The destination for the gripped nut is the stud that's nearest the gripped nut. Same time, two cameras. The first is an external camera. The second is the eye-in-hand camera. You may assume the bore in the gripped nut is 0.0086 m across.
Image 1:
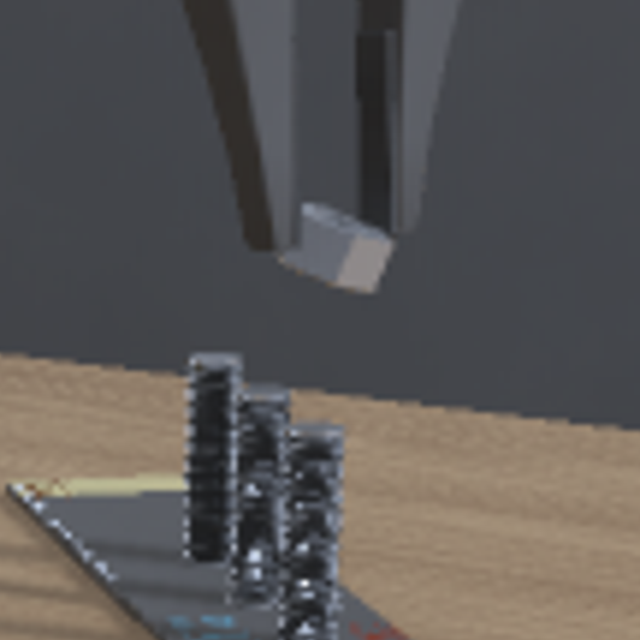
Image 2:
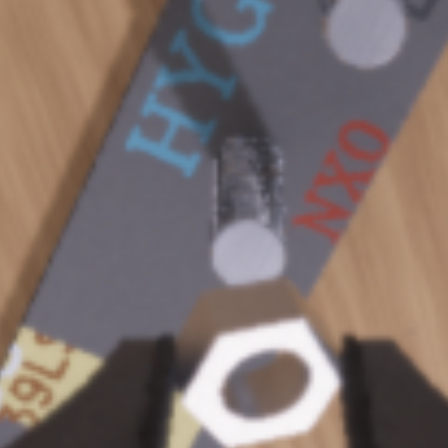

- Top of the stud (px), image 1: (315, 427)
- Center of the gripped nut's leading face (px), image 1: (319, 271)
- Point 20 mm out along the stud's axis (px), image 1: (320, 271)
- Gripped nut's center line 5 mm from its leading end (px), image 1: (335, 234)
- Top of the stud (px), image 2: (247, 255)
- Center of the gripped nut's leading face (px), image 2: (245, 337)
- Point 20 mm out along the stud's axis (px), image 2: (246, 339)
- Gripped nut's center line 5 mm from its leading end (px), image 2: (260, 372)
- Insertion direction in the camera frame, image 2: [0.02, -0.47, 0.88]
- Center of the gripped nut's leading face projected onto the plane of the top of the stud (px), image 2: (247, 253)
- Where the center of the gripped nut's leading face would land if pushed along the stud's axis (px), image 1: (313, 427)
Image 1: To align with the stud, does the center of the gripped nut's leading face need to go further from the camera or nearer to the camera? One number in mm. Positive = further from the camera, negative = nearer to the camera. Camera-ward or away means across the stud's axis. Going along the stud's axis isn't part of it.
-0.2
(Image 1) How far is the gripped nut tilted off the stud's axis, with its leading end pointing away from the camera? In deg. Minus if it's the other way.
0.4
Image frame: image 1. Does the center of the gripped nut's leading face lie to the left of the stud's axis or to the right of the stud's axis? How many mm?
Left, 0.2 mm
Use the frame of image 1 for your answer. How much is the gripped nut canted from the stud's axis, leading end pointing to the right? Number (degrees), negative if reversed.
-21.0
